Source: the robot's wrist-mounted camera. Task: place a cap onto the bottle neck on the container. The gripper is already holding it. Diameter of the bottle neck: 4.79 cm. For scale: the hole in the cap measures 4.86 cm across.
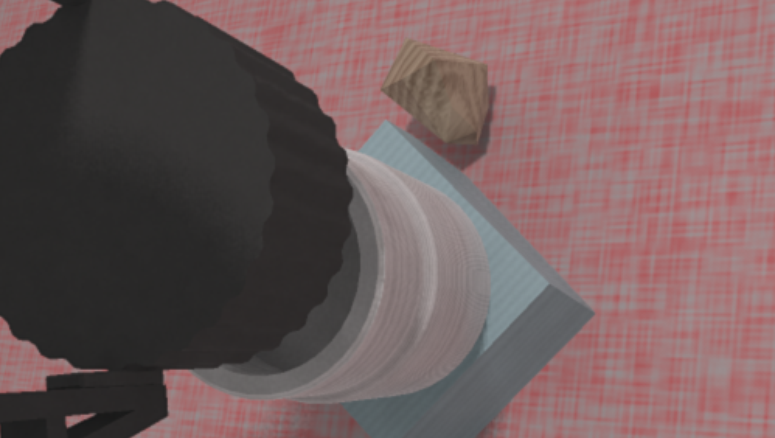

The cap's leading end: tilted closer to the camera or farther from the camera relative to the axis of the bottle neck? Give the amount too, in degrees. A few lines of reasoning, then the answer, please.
Leading end at (205,208)
20 mm back along its center line: (125,188)
If it were straight, that would be at (125,188)
The difference has a component of 0.0 px closer to the camera
At about 6.0 px/mm, that's 0.0 / 6.0 = 0.0 mm
Its rear end leans asin(0.0 / 20) = 0° that way
=> 0°
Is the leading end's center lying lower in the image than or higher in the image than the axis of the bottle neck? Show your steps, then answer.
Leading end at (205,208), bottle neck at (258,265)
Gap along the axis ≈ 14.8 mm
Pushed straight on, it lands at (253,220)
Its miss has a component of 43.1 px up in the image
Scale that way ≈ 5.65 px/mm
Offset = 43.1 / 5.65 = 7.6 mm
=> higher
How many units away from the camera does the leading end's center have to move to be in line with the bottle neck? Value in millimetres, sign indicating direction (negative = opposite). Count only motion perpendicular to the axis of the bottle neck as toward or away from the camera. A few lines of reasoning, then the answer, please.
Leading end at (205,208), bottle neck at (258,265)
Gap along the axis ≈ 14.8 mm
Pushed straight on, it lands at (253,220)
Its miss has a component of 13.5 px farther from the camera
Scale that way ≈ 5.03 px/mm
Offset = 13.5 / 5.03 = 2.7 mm
=> -2.7
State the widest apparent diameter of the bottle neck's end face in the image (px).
259 px
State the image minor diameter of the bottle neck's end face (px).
230 px
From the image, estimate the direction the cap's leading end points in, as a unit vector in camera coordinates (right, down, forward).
[0.27, 0.00, 0.96]
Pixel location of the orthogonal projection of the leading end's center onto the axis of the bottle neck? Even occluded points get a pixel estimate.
(211,257)
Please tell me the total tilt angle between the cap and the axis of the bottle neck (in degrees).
0°
